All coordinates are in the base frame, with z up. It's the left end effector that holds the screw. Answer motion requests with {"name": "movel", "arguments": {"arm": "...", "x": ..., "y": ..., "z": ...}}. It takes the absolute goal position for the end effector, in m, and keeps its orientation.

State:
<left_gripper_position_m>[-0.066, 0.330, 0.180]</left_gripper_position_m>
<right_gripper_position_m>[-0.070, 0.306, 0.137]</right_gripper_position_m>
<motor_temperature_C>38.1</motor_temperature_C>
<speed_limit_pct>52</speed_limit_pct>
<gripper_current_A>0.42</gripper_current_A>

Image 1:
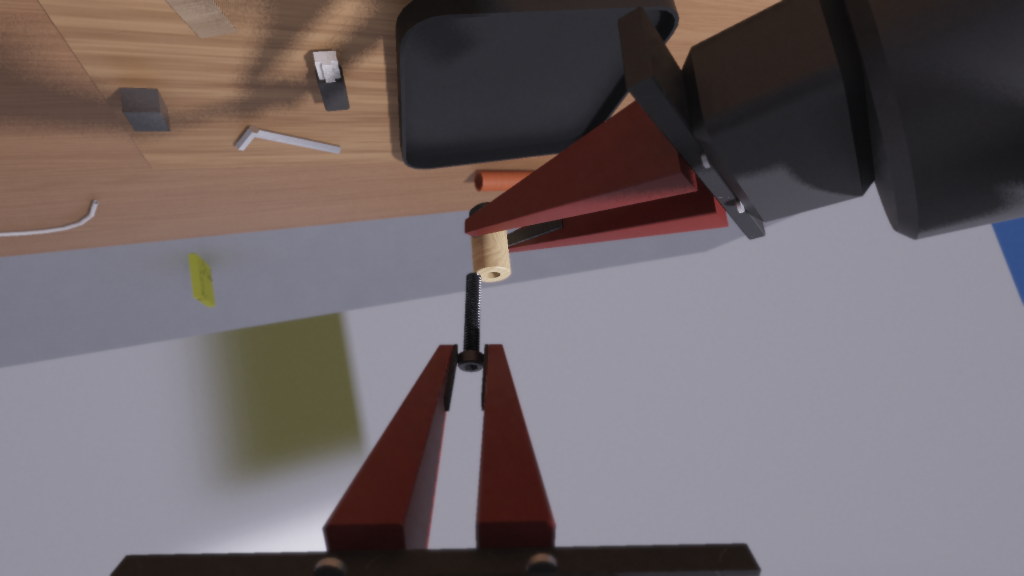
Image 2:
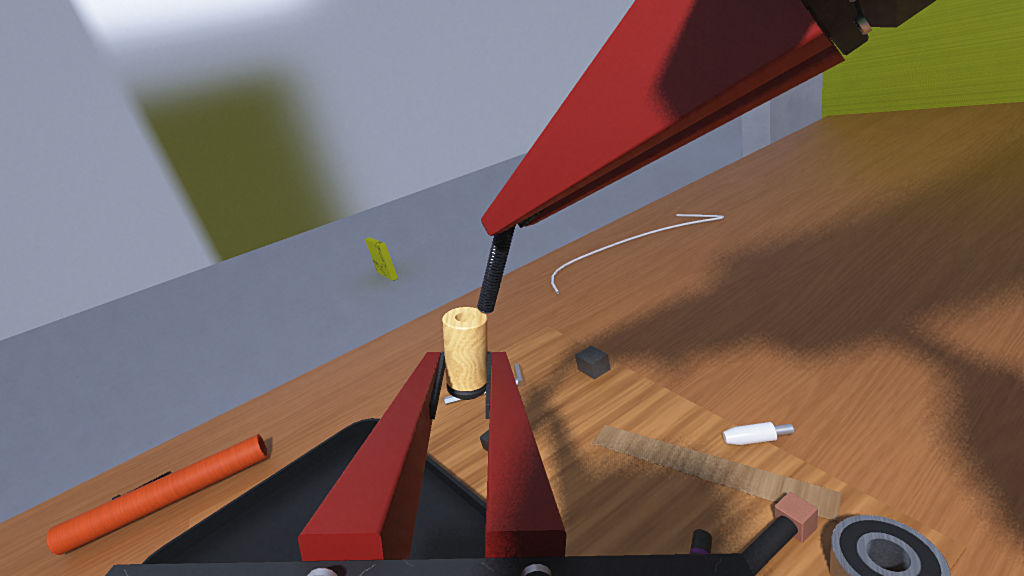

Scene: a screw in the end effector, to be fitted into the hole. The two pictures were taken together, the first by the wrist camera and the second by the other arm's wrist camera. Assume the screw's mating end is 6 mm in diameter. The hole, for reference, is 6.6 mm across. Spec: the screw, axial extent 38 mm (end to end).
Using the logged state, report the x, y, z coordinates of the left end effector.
[-0.066, 0.330, 0.180]
